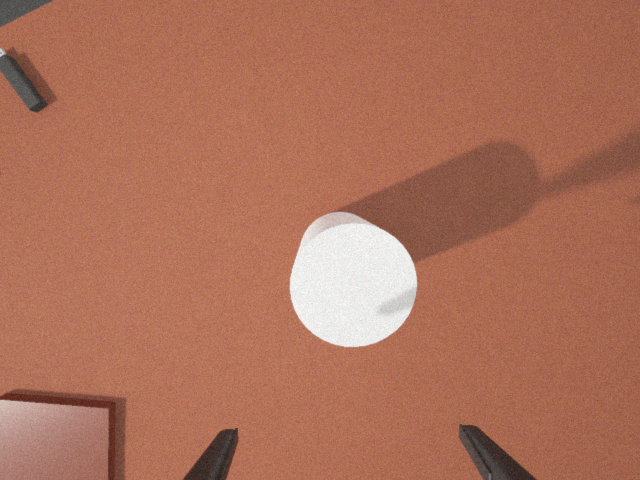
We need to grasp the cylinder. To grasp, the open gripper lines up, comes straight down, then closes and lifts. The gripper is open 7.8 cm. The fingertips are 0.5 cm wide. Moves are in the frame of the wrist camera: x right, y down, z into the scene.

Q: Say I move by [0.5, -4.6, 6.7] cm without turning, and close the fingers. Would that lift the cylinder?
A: Yes.

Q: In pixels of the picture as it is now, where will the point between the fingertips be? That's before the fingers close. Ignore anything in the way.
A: [347, 279]

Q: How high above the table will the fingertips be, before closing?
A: 8.1 cm
